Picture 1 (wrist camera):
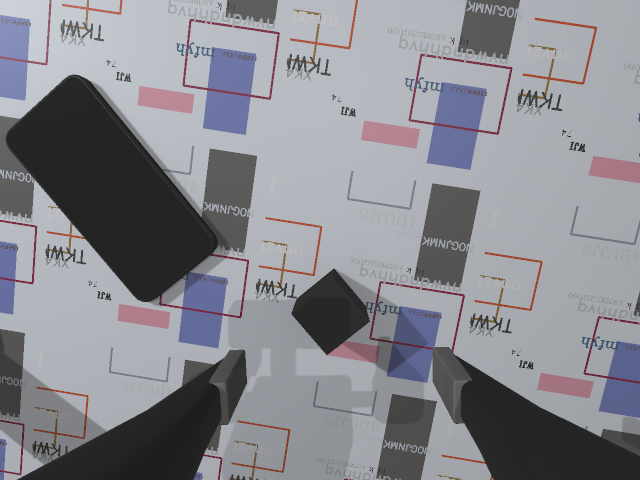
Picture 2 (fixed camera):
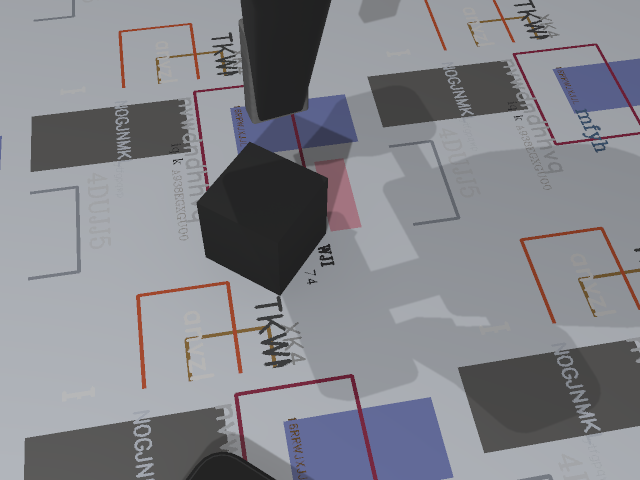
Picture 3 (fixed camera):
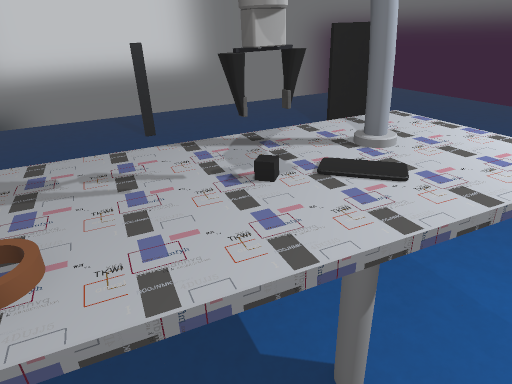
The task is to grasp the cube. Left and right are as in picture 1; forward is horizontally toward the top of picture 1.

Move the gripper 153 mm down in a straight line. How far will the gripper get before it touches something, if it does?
About 115 mm
